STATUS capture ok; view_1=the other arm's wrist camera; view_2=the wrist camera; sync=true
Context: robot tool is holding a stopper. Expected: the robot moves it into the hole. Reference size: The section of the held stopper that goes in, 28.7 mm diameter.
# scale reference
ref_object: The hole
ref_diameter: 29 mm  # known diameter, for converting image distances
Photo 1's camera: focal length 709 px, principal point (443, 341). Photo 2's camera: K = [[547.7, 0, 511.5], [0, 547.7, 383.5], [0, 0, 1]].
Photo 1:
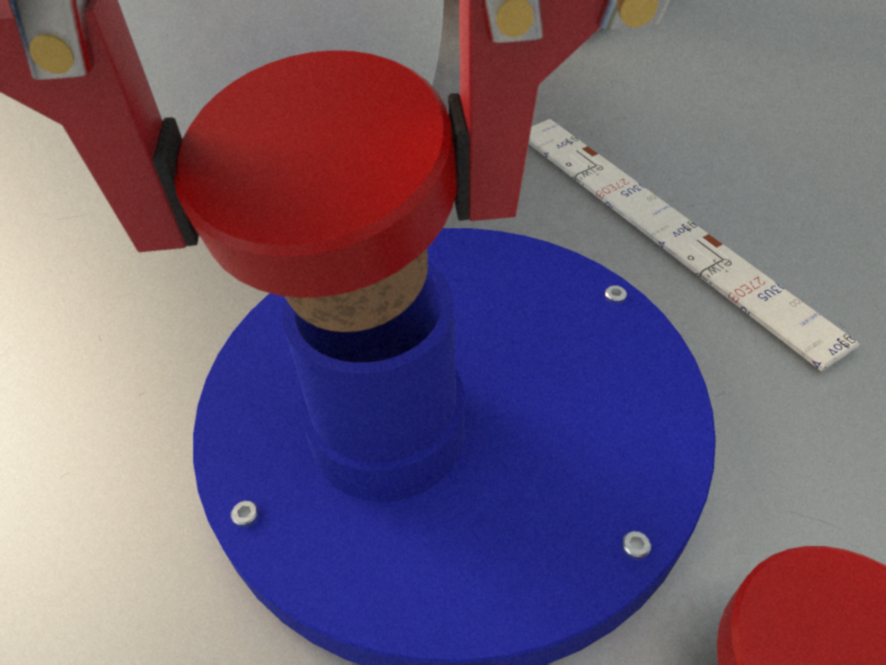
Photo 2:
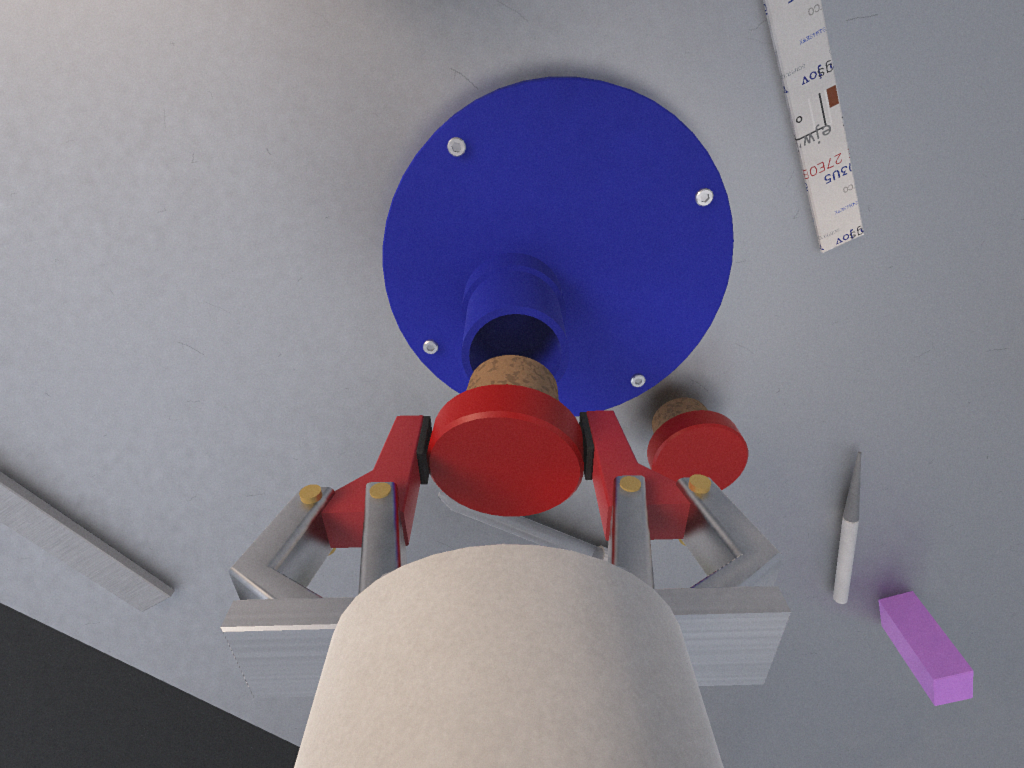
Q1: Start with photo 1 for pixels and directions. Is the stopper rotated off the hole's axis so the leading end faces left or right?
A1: Right
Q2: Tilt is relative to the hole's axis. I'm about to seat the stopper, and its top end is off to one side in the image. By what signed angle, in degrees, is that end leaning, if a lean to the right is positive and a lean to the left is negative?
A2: -6.0°
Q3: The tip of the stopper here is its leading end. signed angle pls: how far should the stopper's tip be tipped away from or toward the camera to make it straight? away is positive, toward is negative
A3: -9.1°
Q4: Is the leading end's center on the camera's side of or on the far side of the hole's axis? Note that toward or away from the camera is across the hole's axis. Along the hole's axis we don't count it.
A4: Camera's side
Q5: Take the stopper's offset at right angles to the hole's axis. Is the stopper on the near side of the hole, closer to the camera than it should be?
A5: Yes
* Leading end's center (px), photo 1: (355, 268)
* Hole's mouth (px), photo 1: (368, 305)
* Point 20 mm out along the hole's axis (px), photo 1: (356, 227)
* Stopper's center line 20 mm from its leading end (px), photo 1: (328, 192)
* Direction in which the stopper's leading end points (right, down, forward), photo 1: [0.10, 0.51, 0.86]
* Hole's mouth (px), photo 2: (515, 356)
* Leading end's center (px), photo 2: (513, 390)
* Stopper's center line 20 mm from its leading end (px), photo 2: (507, 439)
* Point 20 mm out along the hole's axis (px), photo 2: (516, 390)
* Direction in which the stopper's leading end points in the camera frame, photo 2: [0.07, -0.65, 0.75]
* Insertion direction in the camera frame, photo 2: [-0.02, -0.52, 0.86]
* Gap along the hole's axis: 14 mm
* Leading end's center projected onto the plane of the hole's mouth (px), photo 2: (512, 367)
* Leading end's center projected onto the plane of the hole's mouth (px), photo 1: (363, 320)
